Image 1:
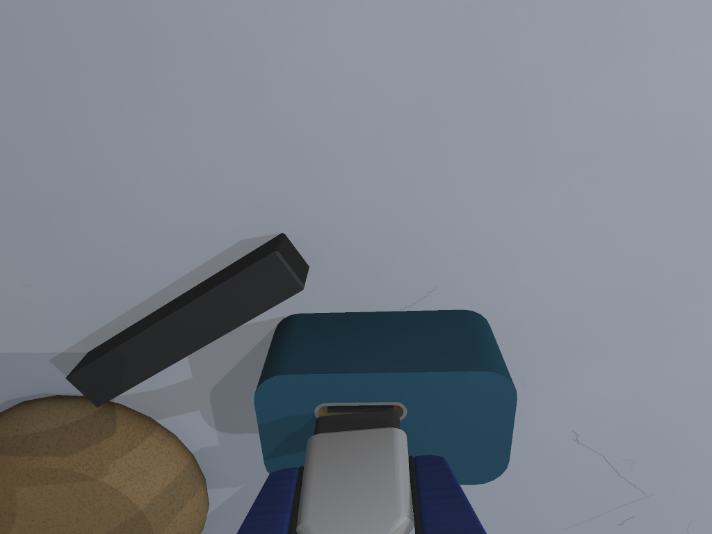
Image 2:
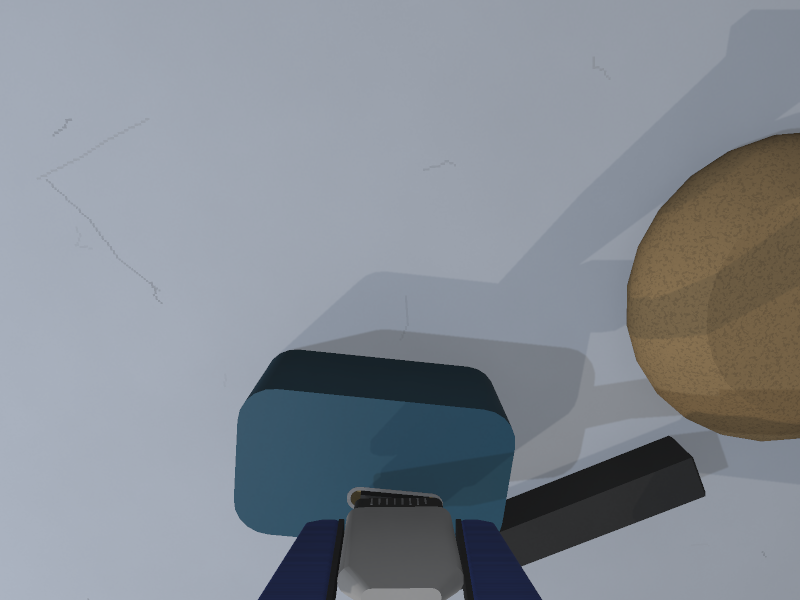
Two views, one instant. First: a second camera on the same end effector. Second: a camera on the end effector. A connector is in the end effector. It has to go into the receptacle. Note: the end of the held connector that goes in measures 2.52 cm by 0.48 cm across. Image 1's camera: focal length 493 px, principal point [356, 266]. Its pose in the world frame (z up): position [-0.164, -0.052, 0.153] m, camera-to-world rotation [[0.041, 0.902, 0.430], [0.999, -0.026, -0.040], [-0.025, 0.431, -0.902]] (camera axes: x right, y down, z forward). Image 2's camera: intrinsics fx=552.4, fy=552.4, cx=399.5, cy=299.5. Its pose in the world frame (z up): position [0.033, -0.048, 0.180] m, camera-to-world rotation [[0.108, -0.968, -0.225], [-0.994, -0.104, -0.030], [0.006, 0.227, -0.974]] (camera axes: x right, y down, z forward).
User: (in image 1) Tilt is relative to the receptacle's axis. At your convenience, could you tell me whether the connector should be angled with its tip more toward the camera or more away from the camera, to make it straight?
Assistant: Away

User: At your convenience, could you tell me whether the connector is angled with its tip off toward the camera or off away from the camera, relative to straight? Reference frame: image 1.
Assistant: Toward

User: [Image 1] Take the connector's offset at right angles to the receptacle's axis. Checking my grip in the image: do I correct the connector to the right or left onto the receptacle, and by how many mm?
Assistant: Right, 1.0 mm

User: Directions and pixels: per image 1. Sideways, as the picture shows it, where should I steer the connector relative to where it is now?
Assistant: Further right

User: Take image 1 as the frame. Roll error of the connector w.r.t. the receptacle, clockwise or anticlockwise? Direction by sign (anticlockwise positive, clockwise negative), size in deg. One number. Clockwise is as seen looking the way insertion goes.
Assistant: 6.2

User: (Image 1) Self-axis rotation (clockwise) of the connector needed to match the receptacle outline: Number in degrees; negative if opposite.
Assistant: 6.2
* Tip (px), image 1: [357, 418]
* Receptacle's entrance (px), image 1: [360, 412]
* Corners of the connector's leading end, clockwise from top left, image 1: [315, 416], [397, 408], [399, 420], [318, 427]
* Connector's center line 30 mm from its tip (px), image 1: [354, 513]
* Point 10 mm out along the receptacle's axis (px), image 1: [360, 436]
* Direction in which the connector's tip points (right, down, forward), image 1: [0.02, -0.52, 0.85]
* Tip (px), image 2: [398, 505]
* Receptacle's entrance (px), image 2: [395, 501]
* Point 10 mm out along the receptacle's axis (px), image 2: [394, 523]
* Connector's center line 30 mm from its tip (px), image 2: [400, 570]
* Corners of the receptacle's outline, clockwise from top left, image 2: [352, 489], [439, 497], [437, 514], [350, 506]
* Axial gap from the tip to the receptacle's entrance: 2.1 mm
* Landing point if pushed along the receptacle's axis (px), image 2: [398, 501]
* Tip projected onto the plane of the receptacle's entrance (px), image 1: [357, 413]
